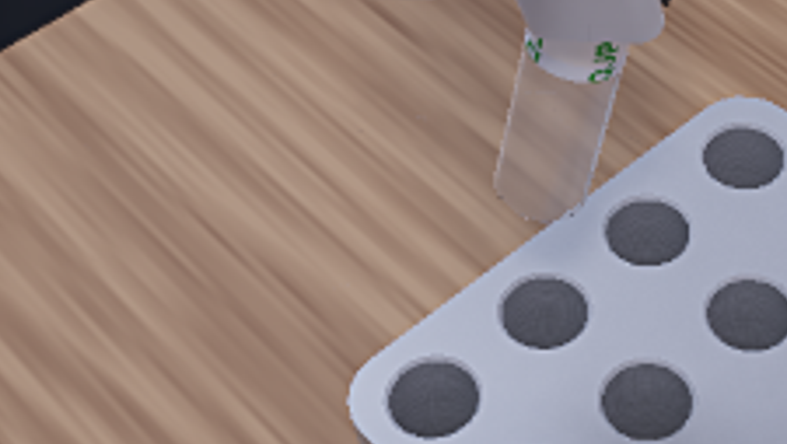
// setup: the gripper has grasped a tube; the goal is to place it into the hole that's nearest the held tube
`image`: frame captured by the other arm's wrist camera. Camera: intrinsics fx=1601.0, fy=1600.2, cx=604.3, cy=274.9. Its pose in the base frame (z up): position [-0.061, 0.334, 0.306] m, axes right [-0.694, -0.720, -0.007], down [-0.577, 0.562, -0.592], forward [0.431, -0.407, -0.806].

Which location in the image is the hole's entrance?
(544, 310)
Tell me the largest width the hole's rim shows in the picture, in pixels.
87
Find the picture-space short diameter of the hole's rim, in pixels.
71
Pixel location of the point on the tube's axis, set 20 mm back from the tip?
(560, 109)
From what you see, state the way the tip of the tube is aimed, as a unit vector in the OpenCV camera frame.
[-0.21, 0.66, 0.72]
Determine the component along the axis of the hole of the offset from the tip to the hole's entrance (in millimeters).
46.2
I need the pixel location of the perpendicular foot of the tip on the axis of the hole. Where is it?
(535, 166)
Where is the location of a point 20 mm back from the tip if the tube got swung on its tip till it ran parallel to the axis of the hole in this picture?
(535, 117)
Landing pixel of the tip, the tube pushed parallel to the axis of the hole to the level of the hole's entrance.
(548, 333)
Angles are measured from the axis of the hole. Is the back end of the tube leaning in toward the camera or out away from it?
away
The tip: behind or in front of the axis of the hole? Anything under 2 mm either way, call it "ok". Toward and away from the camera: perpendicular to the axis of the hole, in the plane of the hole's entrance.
in front
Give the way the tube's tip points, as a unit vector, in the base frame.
[0.07, 0.23, -0.97]
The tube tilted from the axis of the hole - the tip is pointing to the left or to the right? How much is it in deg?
12.7° left
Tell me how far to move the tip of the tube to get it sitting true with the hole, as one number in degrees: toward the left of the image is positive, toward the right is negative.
-12.7°
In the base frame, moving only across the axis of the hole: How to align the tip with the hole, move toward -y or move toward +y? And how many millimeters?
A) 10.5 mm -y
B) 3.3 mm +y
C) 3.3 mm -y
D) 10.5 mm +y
C
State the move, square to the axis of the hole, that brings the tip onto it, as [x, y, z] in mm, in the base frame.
[4.9, -3.3, 0.0]
